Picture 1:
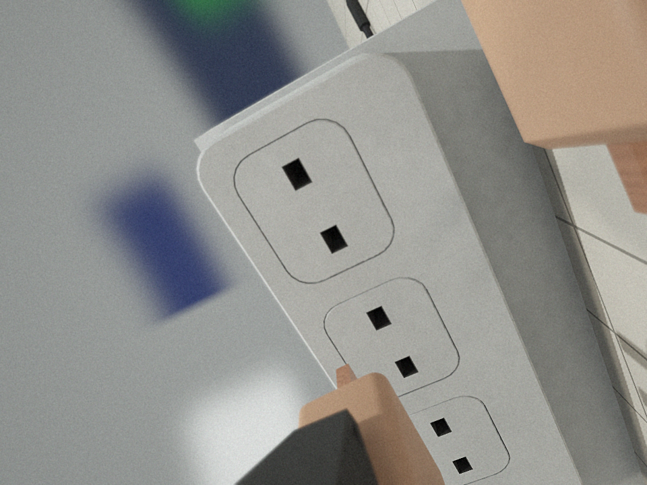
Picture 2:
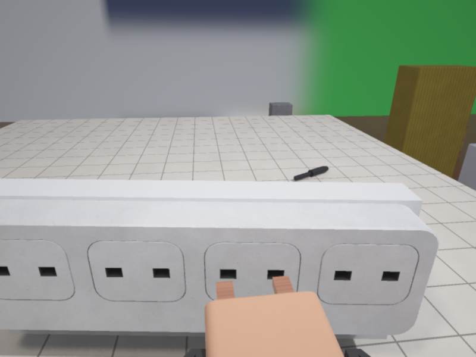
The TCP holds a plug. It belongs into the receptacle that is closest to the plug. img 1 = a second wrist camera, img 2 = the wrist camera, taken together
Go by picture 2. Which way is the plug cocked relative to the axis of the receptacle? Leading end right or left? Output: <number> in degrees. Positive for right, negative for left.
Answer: -8

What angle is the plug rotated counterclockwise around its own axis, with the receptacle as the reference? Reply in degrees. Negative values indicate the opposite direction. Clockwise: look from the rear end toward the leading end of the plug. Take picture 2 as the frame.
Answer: 0

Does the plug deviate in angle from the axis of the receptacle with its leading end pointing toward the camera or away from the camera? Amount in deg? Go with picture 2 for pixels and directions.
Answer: toward, 5°

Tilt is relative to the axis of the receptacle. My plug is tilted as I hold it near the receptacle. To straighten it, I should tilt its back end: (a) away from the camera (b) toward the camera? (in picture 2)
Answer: b

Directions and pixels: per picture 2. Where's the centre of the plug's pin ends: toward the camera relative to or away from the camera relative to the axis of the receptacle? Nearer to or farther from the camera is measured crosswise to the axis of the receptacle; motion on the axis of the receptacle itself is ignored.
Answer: toward

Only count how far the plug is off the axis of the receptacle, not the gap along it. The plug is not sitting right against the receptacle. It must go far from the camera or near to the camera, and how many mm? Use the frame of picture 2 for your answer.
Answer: Far from the camera, by 13 mm.

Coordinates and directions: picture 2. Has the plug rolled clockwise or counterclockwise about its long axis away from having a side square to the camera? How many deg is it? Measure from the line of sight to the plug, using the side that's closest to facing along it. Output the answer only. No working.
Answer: clockwise, 11°

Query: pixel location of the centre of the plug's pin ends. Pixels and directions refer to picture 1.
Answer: (364, 403)

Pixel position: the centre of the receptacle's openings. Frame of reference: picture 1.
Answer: (393, 343)

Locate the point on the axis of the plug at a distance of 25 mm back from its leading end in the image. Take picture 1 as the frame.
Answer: (375, 468)

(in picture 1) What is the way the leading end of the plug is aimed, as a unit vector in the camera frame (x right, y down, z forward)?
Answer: [-0.01, -0.25, 0.97]

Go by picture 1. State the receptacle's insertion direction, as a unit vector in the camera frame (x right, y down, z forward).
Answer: [0.00, -0.40, 0.92]

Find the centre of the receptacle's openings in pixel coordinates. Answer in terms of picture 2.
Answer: (251, 274)

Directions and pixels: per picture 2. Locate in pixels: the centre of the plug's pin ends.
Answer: (252, 281)

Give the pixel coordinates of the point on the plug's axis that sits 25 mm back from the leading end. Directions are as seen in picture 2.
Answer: (265, 340)

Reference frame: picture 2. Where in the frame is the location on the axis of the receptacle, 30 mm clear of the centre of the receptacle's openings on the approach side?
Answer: (254, 327)

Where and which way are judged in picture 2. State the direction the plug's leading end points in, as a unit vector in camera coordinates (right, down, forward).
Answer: [-0.13, -0.46, 0.88]

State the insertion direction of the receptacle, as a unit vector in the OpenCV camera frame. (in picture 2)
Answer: [0.01, -0.39, 0.92]

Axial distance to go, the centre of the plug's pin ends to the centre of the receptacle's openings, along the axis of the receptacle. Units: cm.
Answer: 2.0 cm

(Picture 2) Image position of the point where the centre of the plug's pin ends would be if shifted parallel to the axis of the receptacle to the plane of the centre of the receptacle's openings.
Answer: (250, 251)

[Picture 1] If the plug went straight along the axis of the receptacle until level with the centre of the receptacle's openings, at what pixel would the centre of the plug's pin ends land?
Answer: (359, 359)
